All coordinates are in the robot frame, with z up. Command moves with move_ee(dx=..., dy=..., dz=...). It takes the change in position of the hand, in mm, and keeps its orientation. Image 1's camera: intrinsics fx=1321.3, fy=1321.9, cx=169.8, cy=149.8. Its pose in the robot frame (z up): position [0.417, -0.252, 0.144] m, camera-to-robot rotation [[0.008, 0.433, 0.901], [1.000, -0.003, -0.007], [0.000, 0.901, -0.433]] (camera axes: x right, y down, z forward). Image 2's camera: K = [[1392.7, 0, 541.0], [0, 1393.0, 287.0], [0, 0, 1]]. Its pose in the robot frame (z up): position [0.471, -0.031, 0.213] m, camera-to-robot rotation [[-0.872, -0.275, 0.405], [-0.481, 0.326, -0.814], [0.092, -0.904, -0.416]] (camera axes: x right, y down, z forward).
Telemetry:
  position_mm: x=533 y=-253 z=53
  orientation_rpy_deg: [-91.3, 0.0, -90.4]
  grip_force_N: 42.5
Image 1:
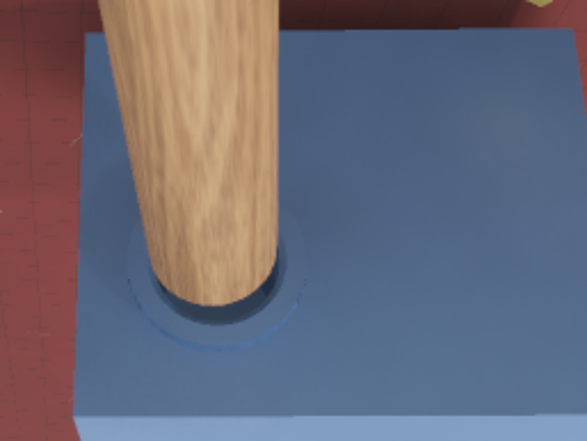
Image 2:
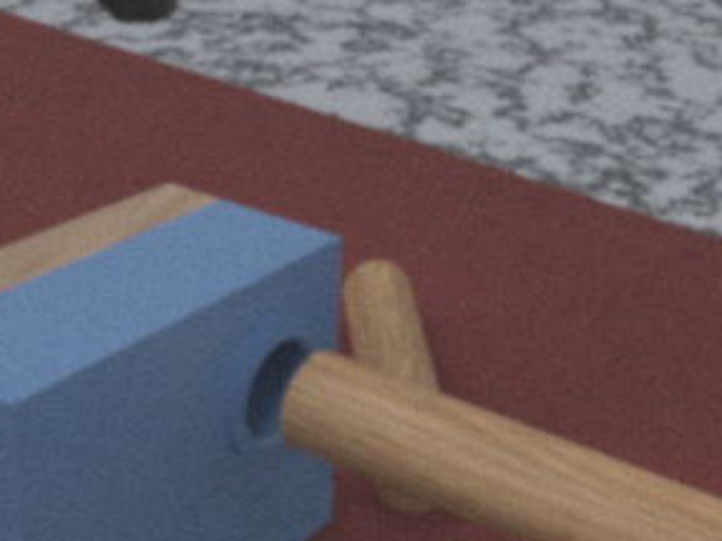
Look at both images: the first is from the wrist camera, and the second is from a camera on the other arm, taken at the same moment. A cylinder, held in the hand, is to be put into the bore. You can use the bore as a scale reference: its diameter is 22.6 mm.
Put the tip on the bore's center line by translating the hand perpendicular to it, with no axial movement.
move_ee(dx=0, dy=1, dz=0)

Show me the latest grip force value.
42.5 N
